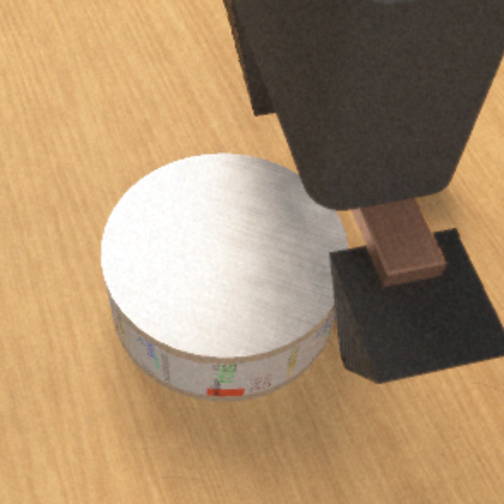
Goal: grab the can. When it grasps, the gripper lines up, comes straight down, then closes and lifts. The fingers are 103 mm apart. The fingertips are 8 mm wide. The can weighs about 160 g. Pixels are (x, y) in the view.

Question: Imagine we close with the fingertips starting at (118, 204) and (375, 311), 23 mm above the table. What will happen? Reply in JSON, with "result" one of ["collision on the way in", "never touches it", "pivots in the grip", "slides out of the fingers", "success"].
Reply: {"result": "success"}
